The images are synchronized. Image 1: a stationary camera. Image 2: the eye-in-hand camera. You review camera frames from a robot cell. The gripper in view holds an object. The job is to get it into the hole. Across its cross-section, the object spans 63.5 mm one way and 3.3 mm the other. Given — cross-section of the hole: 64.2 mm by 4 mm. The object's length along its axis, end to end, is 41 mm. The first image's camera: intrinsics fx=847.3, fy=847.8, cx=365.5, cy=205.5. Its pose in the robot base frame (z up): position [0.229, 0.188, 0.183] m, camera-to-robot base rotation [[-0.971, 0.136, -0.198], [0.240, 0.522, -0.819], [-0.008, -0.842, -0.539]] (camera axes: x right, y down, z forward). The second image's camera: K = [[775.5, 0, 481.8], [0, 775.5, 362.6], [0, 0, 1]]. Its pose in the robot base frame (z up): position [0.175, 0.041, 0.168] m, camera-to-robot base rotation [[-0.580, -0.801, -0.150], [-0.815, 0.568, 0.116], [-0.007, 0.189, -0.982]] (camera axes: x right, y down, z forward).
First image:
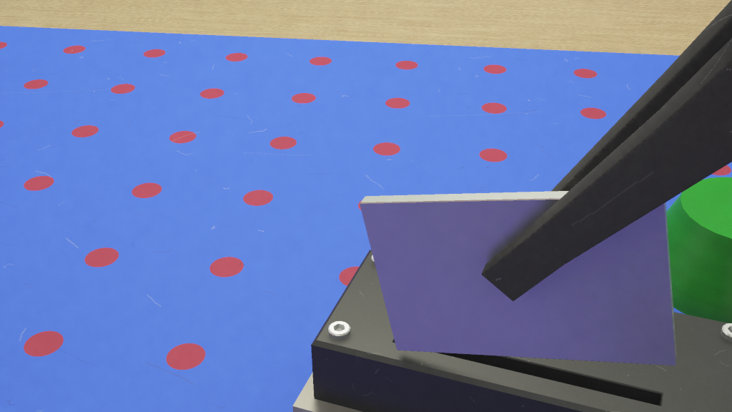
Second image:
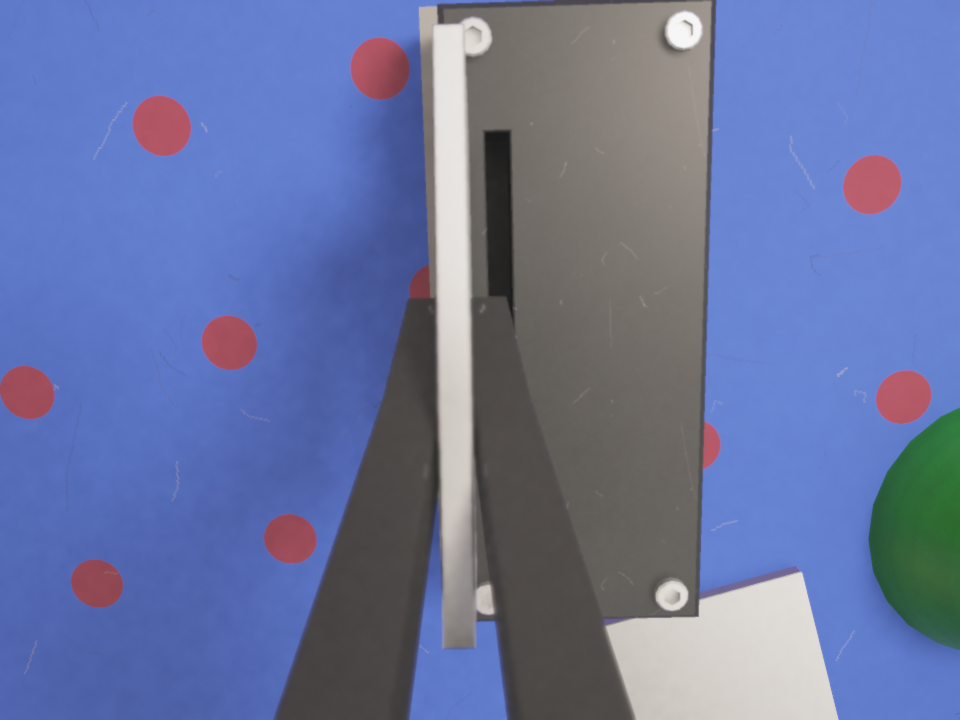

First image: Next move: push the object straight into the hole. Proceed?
No. Tilt the object's rear end 13° to the right and 3° toward the viewer, pivoting on its leading end. Move the object 1 mm to the left and 6 mm away from the viewer. Then guide it straight in.
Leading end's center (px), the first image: [528, 353]
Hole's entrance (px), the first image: [522, 366]
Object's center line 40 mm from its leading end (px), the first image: [502, 200]
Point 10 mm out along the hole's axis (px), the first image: [526, 334]
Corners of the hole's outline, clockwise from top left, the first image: [398, 331], [661, 393], [660, 405], [393, 341]
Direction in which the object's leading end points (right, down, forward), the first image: [0.22, 0.87, 0.44]
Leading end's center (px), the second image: [462, 353]
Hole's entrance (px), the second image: [501, 331]
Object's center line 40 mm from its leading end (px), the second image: [453, 331]
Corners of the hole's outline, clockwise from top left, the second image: [484, 131], [509, 131], [517, 514], [494, 514]
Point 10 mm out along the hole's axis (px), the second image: [502, 341]
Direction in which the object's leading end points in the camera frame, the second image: [-0.01, 0.04, 1.00]
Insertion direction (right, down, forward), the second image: [0.01, -0.19, 0.98]
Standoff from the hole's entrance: 10 mm
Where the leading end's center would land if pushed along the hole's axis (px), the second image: [464, 342]
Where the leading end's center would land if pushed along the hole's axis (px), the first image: [524, 385]
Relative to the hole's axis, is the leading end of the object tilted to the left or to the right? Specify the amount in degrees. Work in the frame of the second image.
Left, 1°
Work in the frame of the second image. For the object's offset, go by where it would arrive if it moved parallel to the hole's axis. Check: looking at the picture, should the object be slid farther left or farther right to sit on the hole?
Farther right
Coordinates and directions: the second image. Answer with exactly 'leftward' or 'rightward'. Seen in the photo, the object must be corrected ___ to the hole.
rightward
